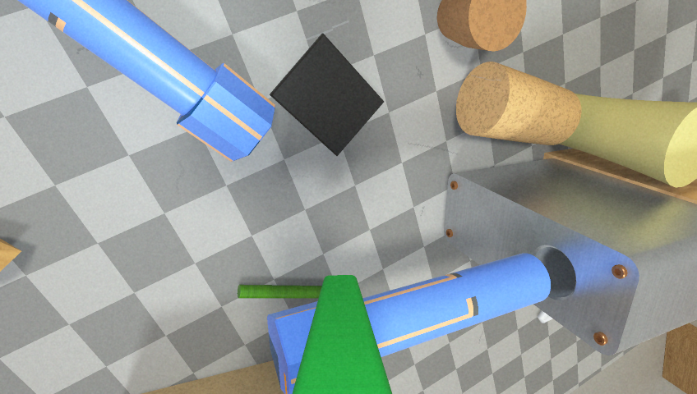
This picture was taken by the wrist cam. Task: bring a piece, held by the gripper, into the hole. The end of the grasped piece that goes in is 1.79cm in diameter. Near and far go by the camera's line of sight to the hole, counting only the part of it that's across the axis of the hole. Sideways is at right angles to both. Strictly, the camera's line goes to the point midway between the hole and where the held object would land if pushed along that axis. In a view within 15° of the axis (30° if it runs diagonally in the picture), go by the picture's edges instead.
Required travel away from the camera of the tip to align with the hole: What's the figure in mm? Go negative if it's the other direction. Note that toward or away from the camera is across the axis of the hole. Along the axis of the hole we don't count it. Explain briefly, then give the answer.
Tip at (534, 276), hole at (551, 272)
Gap along the axis ≈ 3.6 mm
Pushed straight in, it lands at (541, 273)
Its miss has a component of 10.0 px farther from the camera
Scale that way ≈ 2.04 px/mm
Offset = 10.0 / 2.04 = 4.9 mm
So: -4.9
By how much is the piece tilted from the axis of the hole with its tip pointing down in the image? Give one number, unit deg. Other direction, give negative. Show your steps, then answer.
Tip at (534, 276)
50 mm back along its center line: (418, 312)
If it were straight, that would be at (416, 310)
The difference has a component of 2.8 px down in the image
At about 3.27 px/mm, that's 2.8 / 3.27 = 0.9 mm
Its tail end leans asin(0.9 / 50) = 1° that way, so its tip points up in the image
So: -1
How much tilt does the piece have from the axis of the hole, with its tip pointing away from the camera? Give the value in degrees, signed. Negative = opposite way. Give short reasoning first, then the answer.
If it were straight, the piece would be seen about 48° from end-on
It's seen about 47° from end-on
Its tail end leans 48 - 47 = 1° closer to the camera, so its tip points farther from the camera
So: 1
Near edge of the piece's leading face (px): (547, 271)
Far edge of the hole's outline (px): (534, 277)
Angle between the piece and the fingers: 67 deg
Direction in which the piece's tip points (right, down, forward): [0.91, -0.16, 0.38]
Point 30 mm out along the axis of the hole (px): (484, 292)
